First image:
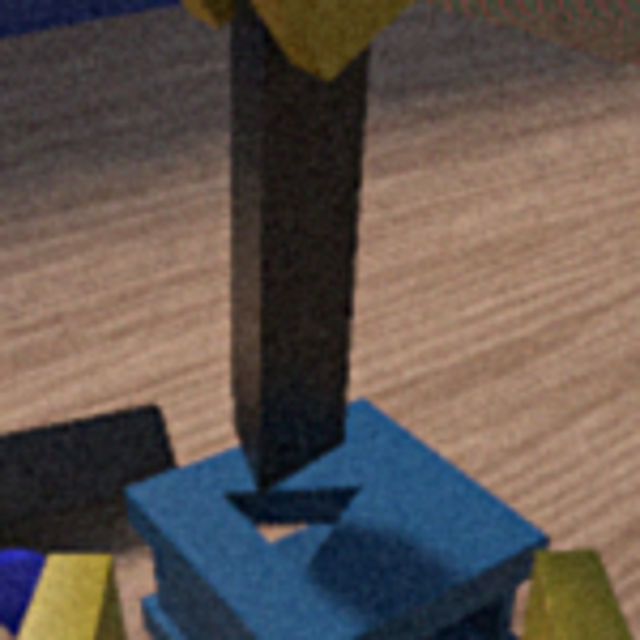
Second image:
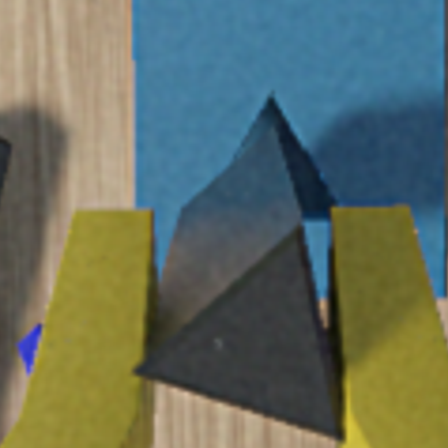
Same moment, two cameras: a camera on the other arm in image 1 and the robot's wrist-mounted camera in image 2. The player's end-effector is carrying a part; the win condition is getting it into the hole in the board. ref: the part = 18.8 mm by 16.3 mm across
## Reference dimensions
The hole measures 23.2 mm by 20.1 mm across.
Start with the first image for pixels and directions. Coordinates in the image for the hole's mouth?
(295, 515)
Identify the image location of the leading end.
(278, 457)
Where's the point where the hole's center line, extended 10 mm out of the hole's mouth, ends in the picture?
(294, 465)
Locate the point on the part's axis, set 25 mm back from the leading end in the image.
(281, 321)
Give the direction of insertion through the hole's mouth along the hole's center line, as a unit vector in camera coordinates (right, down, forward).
[-0.02, 0.82, 0.57]
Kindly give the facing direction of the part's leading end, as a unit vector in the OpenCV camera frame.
[-0.05, 0.80, 0.60]
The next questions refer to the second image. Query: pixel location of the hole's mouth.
(272, 178)
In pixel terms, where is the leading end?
(251, 192)
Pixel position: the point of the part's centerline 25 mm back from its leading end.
(252, 218)
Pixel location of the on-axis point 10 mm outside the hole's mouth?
(270, 186)
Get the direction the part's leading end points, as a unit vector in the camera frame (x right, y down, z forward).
[-0.02, -0.03, 1.00]
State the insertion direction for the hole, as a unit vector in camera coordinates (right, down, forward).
[0.04, -0.03, 1.00]
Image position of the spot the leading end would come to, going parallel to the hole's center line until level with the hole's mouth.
(254, 184)
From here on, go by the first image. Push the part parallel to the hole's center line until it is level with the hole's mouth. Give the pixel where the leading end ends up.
(279, 508)
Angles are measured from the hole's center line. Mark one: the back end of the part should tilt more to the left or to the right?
left
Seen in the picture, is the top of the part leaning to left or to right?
right
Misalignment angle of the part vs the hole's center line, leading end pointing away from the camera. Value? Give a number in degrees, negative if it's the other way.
+3
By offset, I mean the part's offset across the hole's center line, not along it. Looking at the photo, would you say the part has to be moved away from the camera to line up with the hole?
No
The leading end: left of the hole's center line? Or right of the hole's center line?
left
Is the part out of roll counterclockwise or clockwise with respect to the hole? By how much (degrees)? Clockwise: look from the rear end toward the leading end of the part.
19 deg clockwise
